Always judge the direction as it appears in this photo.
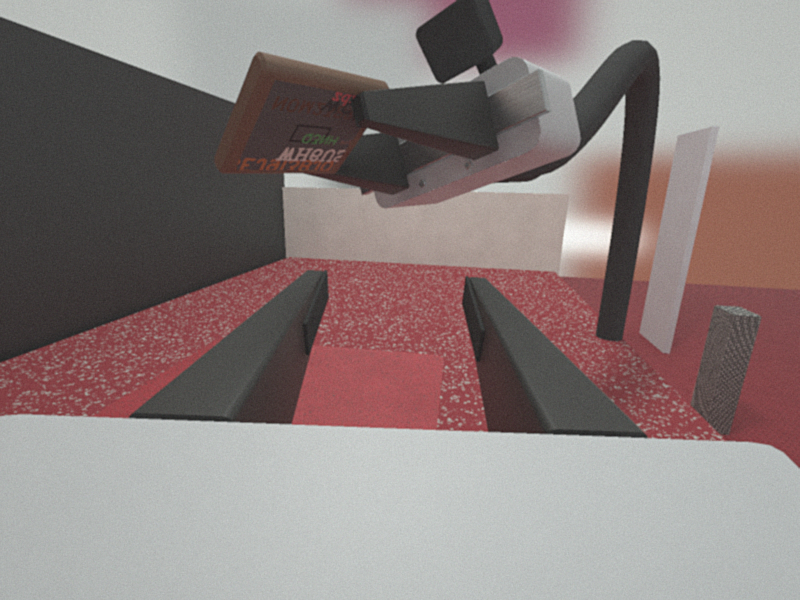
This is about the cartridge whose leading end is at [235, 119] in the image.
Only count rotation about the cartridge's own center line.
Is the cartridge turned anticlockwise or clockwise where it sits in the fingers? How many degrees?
anticlockwise, 21 degrees
